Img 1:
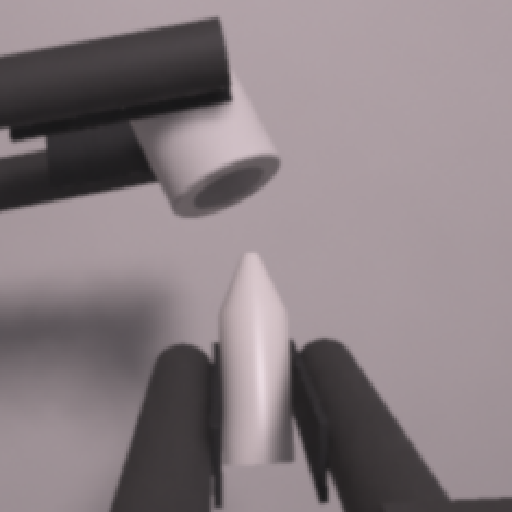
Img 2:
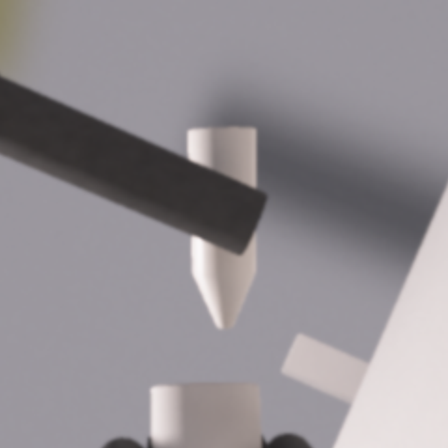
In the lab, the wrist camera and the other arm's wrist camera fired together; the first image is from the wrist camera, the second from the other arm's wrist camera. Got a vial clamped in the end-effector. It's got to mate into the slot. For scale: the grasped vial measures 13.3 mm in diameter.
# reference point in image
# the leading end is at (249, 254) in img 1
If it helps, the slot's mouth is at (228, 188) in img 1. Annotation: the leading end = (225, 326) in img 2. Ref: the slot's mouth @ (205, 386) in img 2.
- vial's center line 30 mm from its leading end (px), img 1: (256, 408)
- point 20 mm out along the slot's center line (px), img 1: (273, 277)
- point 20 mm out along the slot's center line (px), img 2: (203, 297)
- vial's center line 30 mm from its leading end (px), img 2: (222, 182)
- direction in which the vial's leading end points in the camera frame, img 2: [0.03, 0.95, 0.31]
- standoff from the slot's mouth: 12.9 mm
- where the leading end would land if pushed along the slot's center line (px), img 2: (227, 385)
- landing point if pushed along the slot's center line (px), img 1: (222, 199)
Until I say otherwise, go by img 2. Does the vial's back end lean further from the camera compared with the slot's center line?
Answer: no
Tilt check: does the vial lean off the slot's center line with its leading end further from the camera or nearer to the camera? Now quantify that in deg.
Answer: further, 23°
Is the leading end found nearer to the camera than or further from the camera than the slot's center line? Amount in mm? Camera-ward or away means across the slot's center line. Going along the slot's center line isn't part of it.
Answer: nearer, 1.3 mm
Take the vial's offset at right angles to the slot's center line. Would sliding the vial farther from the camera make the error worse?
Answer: No
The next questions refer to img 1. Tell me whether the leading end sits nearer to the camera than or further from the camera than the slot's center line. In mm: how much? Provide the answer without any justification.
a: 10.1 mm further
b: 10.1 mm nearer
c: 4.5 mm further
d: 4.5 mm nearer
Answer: c
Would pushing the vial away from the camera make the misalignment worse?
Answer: Yes
